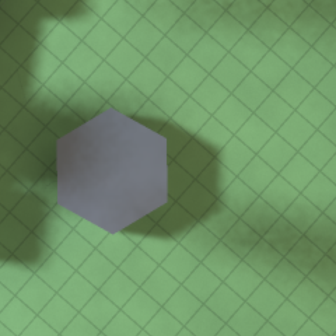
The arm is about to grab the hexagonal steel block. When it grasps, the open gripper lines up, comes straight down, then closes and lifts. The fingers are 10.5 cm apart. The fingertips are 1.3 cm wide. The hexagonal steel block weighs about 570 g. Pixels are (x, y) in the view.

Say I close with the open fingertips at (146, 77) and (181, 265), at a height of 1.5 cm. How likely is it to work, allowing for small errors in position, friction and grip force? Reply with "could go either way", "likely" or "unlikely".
unlikely
